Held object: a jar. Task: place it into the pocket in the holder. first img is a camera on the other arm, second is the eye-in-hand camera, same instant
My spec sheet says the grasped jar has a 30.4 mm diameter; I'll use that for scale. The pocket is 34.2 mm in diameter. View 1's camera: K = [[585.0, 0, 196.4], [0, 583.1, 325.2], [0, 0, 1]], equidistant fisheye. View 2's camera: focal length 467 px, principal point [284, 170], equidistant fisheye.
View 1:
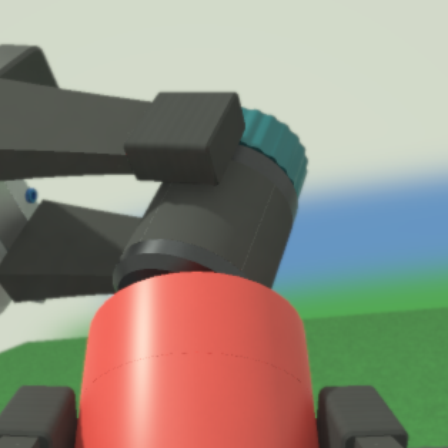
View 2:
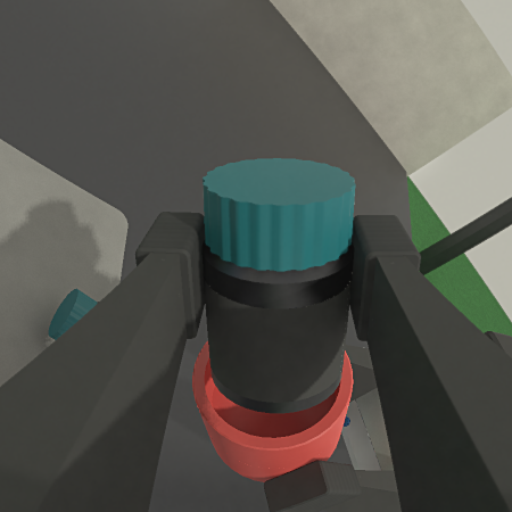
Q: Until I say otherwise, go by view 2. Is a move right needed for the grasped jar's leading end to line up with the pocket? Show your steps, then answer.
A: Leading end at [276, 373], pocket at [272, 375]
Gap along the axis ≈ 6.8 mm
Pushed straight in, it lands at [277, 386]
Its miss has a component of 4.2 px right
Scale that way ≈ 4.05 px/mm
Offset = 4.2 / 4.05 = 1.0 mm
So: no
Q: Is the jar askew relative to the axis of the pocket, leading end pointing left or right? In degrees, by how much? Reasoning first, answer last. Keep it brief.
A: Leading end at [276, 373]
30 mm back along its center line: [277, 262]
If it were straight, that would be at [273, 297]
The difference has a component of 6.0 px right
At about 5.17 px/mm, that's 6.0 / 5.17 = 1.2 mm
Its tail end leans asin(1.2 / 30) = 2° that way, so its leading end points left
So: 2° left
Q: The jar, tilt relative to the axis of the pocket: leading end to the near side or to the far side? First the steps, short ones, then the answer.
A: If it were straight, the jar would be seen about 28° from end-on
It's seen about 48° from end-on
Its tail end leans 48 - 28 = 20° to the far side, so its leading end points to the near side
So: near side
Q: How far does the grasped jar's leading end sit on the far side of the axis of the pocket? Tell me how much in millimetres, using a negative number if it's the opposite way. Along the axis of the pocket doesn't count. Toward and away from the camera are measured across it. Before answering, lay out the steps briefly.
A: View 2: leading end at [276, 373], pocket at [272, 375]
View 1: leading end at [179, 313], pocket at [196, 342]
Let g be the gap along the axis, d the offset away from view 2's camera, and s the offset to the right in view 2
s ≈ 1.0 mm
In view 2 it looks 0.4 mm out along the axis: 0.47 g + 0.88 d - 0.01 s = 0.4
In view 1 it looks 5.8 mm out along the axis: 0.82 g + 0.1 d + 0.57 s = 5.8
Solving: g = 6.8 mm, d = -3.1 mm
So: -3.1
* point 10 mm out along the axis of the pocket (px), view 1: [196, 301]
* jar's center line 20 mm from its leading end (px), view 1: [213, 238]
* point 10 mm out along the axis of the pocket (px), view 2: [271, 355]
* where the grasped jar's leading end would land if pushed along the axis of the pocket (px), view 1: [179, 341]
